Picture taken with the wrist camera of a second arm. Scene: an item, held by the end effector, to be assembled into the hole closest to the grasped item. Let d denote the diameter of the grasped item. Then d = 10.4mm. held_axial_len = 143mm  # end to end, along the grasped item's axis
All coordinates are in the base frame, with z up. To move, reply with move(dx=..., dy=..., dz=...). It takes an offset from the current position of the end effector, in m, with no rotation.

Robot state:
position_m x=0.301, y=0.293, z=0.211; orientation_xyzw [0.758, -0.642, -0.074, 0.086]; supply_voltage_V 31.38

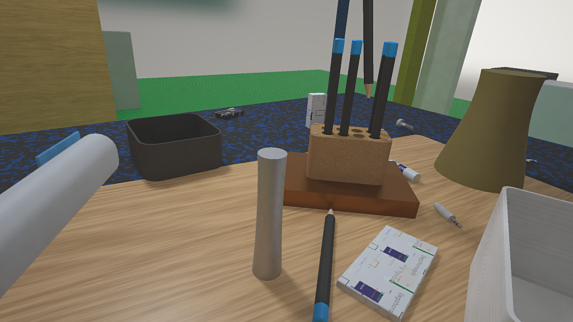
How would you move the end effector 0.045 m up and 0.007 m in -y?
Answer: move(dx=0.000, dy=-0.007, dz=0.045)
